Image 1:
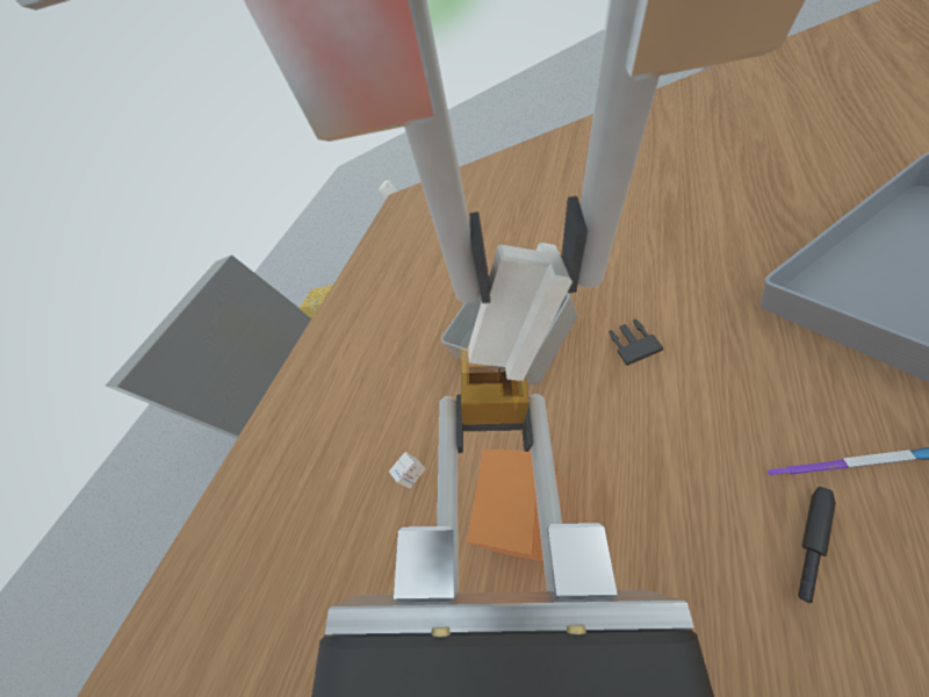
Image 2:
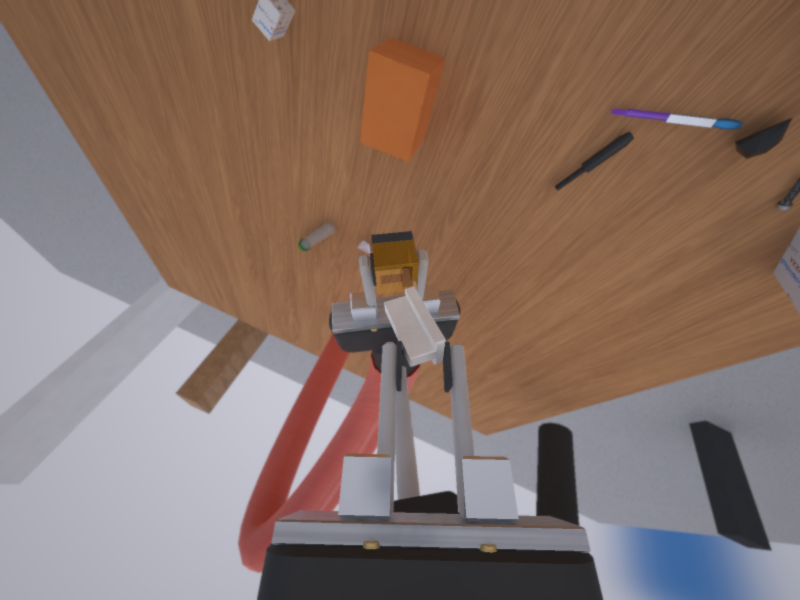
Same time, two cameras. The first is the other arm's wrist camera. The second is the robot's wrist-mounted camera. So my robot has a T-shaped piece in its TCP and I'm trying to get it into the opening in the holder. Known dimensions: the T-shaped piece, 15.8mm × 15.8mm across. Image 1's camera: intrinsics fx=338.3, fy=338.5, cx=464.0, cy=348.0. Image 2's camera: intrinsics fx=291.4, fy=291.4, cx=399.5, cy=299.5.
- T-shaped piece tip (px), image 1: [493, 359]
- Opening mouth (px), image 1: [493, 373]
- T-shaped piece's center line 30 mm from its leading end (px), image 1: [524, 276]
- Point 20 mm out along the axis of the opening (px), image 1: [496, 337]
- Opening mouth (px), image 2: [397, 279]
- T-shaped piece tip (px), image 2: [399, 301]
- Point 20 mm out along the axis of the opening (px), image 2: [402, 311]
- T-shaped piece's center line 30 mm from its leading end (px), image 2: [422, 346]
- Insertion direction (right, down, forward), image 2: [-0.13, -0.80, 0.58]
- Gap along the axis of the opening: 12.1 mm
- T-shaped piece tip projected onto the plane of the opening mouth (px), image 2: [396, 282]
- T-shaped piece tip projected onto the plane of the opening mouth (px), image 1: [491, 379]

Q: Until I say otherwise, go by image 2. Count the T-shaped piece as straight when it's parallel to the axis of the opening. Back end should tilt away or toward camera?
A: away

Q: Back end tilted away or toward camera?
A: toward

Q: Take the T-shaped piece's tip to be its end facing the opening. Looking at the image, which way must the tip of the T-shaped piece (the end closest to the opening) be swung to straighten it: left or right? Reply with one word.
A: right

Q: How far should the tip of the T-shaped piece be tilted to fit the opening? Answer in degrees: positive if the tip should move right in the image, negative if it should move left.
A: +13°

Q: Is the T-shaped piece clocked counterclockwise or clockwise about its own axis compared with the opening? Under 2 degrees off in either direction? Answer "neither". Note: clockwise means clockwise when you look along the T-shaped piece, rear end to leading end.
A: neither

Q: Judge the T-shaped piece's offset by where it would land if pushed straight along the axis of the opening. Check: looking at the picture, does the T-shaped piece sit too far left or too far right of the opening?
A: Too far left

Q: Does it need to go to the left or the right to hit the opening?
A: right

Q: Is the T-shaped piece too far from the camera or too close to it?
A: Too far from the camera, by 2.5 mm.

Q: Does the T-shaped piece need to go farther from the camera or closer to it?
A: Closer to the camera, by 2.5 mm.

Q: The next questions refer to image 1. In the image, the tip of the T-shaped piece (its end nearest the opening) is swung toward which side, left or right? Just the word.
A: left

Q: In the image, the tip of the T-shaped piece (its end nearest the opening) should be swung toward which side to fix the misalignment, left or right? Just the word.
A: right

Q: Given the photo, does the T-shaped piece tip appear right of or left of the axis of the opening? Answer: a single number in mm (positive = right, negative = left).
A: -0.2

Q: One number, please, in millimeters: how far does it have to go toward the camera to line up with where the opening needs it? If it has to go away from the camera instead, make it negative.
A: -2.6 mm

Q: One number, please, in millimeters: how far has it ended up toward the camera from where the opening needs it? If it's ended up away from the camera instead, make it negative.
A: +2.6 mm
